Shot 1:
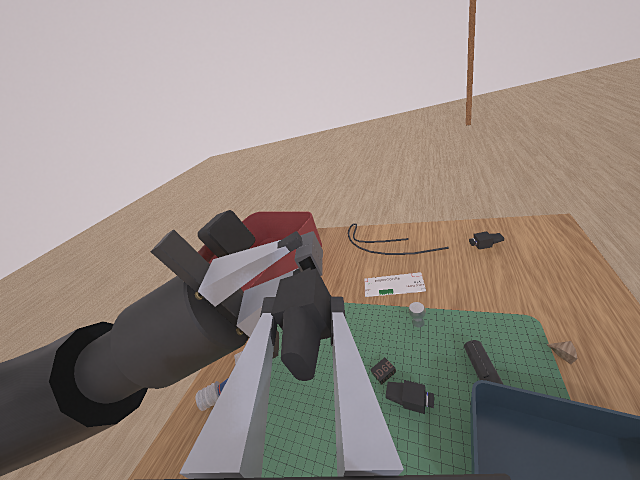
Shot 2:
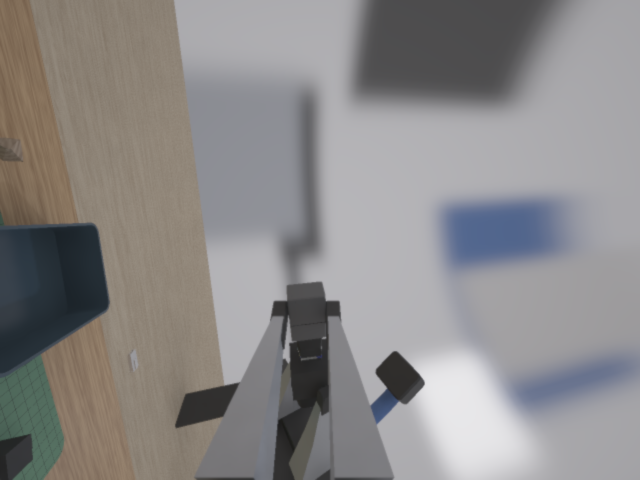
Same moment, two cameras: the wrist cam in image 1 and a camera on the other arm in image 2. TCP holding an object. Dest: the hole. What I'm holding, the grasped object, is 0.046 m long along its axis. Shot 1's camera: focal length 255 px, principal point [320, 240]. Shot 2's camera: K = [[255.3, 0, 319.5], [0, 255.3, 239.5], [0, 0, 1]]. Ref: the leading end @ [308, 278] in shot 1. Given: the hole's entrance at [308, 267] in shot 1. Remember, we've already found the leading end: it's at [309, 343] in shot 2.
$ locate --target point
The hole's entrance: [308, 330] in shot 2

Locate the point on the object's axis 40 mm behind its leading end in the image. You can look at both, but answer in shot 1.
[299, 351]
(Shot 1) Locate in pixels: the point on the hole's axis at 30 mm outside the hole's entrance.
[304, 309]
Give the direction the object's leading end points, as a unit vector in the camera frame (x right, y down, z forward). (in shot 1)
[0.04, -0.53, 0.85]
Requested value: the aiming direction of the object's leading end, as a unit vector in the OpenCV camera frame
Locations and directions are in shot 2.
[-0.01, -0.88, -0.47]
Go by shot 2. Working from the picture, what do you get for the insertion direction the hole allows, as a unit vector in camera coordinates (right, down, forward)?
[-0.02, -0.87, -0.49]
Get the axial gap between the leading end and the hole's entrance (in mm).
10 mm
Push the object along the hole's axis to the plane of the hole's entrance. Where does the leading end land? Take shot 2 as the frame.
[309, 328]
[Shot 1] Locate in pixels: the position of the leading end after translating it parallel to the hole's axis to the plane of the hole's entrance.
[309, 266]
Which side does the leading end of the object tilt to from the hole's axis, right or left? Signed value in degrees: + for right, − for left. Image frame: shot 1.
1
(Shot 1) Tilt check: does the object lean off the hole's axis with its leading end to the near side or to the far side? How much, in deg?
near side, 1°
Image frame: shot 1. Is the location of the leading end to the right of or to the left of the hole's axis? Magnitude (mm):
right, 1 mm
